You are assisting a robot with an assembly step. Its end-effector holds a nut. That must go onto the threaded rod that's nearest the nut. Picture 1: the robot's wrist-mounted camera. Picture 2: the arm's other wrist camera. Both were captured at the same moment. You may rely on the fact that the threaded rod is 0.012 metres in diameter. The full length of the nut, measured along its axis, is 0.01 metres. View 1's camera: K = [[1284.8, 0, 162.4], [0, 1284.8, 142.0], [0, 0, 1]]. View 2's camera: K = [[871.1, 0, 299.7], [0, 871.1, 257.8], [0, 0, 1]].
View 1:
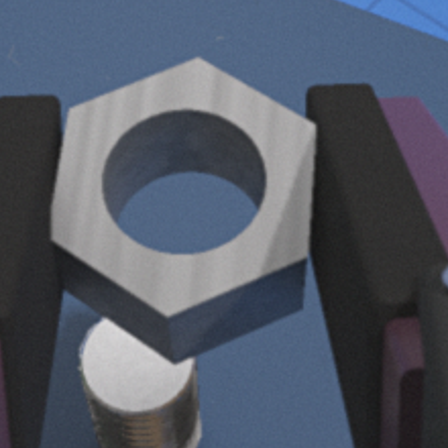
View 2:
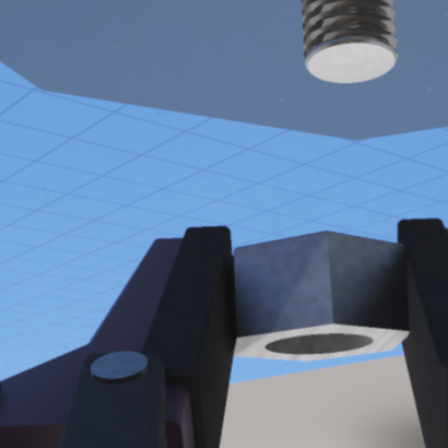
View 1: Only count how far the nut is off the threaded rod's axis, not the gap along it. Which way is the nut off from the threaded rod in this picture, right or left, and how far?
Right, 6 mm

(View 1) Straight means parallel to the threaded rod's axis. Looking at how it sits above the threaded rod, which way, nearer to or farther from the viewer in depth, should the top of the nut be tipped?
Away from the viewer

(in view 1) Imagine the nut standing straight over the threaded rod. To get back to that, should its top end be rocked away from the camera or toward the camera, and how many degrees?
Away from the camera, 2 degrees.

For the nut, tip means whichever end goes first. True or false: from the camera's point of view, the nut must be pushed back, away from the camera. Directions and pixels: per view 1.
True

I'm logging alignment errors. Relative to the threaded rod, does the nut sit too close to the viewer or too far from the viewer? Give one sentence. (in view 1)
It sits too close to the viewer.
